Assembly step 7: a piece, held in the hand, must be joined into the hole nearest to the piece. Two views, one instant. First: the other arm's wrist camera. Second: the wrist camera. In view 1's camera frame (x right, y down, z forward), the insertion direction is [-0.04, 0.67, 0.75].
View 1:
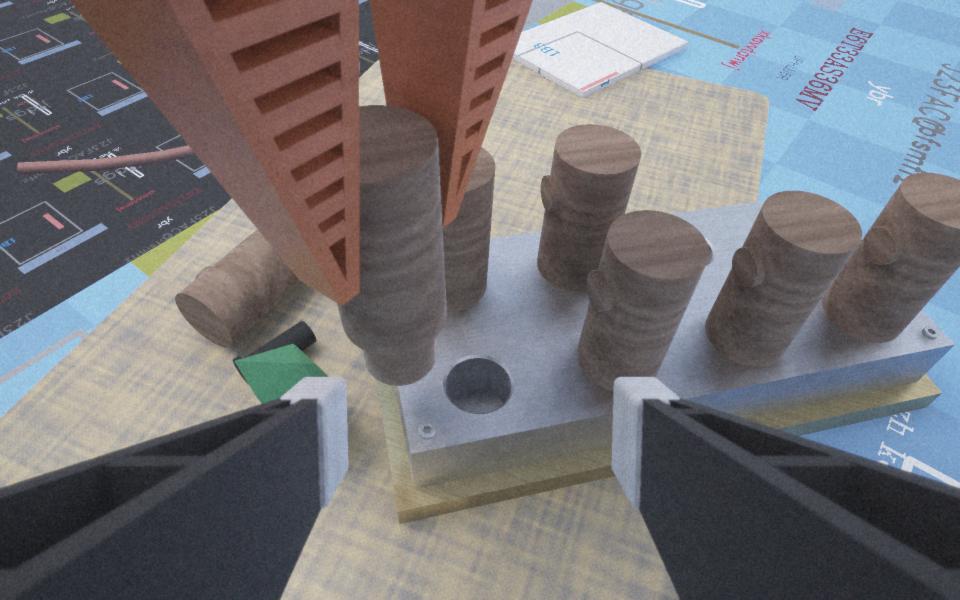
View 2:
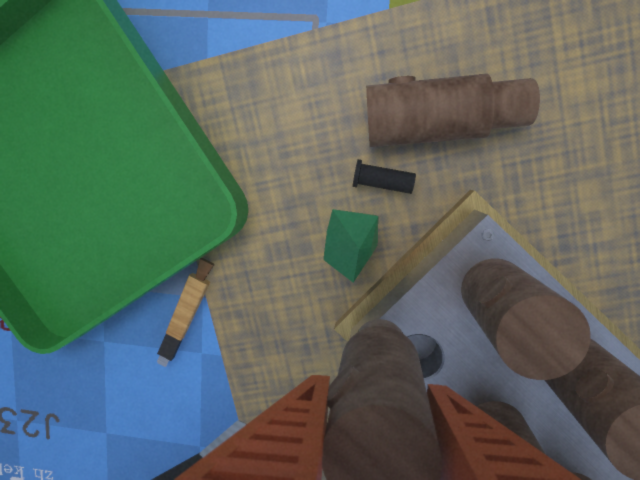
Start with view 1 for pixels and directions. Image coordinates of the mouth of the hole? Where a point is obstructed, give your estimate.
(478, 383)
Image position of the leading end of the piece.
(401, 358)
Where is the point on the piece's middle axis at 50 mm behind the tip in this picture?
(379, 210)
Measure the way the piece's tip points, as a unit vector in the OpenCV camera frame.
[-0.01, 0.67, 0.74]
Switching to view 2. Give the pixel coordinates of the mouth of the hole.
(418, 357)
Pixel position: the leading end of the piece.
(380, 342)
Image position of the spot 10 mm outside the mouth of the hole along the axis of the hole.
(421, 369)
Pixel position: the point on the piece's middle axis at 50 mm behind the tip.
(380, 418)
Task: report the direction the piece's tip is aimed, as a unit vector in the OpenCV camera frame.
[0.12, -0.13, 0.98]
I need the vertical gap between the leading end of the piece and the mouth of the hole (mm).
20 mm
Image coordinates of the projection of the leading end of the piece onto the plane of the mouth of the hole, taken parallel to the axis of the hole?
(379, 323)
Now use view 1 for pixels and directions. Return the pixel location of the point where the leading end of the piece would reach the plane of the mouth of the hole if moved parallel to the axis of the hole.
(404, 398)
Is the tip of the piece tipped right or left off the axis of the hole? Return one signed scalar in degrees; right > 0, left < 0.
2.1
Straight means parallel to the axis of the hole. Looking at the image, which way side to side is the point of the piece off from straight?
Right
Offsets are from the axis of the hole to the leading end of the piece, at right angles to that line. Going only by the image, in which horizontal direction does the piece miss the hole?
Leftward
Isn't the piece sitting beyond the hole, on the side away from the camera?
No
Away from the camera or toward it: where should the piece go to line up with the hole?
Away from it
